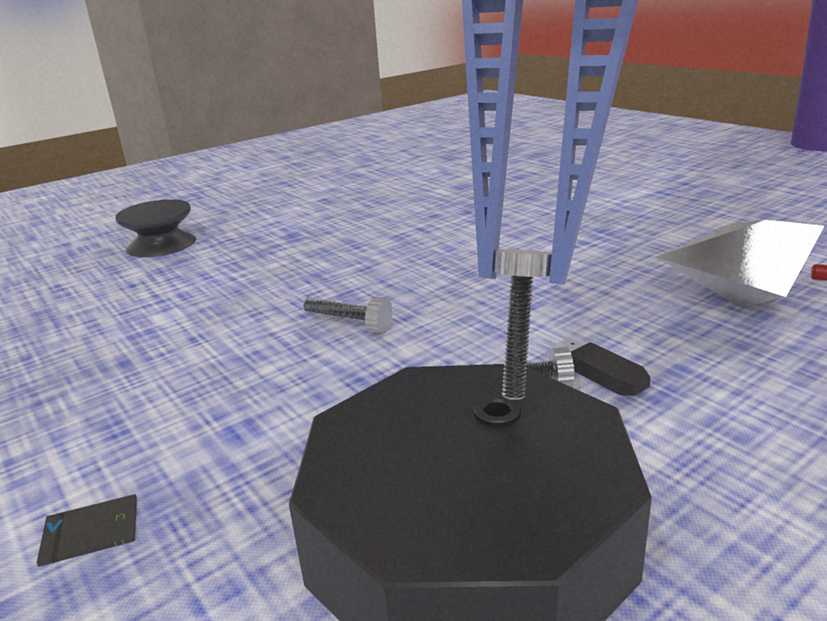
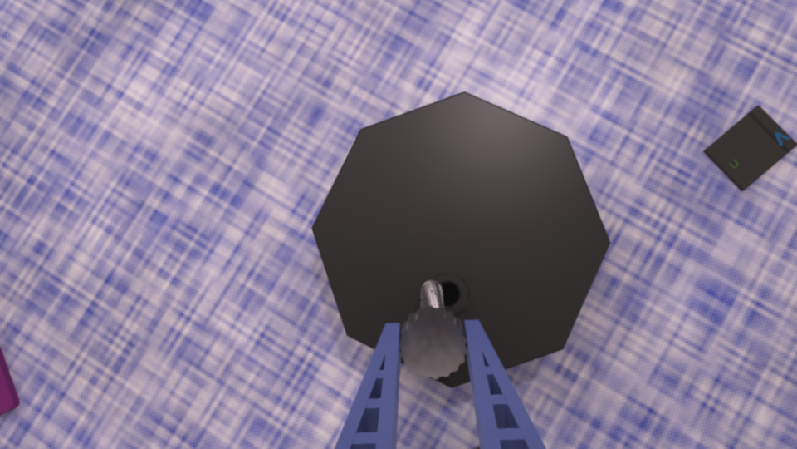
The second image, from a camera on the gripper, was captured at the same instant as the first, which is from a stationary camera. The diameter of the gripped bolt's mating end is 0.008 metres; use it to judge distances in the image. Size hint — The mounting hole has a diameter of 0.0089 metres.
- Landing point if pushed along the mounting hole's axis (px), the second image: (431, 290)
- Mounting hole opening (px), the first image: (497, 407)
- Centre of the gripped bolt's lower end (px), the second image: (431, 290)
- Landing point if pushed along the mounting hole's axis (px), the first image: (513, 413)
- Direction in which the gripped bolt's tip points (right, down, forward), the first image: [-0.05, 0.99, 0.16]
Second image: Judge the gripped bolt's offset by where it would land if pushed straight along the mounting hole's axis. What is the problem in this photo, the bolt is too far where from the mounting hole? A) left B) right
A
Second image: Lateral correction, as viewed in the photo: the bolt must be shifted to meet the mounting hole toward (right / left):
Right
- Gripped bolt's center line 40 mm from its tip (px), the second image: (432, 334)
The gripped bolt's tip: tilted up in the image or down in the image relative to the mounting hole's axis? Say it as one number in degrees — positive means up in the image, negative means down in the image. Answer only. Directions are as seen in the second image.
18.6
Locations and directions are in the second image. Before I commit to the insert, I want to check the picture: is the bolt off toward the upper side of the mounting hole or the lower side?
It's off toward the upper side in the picture.
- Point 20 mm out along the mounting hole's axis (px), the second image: (449, 295)
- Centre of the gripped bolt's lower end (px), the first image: (513, 396)
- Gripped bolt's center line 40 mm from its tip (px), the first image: (521, 279)
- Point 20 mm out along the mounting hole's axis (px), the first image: (496, 358)
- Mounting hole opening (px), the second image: (447, 294)
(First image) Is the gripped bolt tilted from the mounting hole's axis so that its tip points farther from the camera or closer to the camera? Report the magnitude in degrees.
Closer, 18.1°
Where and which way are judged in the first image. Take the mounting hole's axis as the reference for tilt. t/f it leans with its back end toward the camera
false
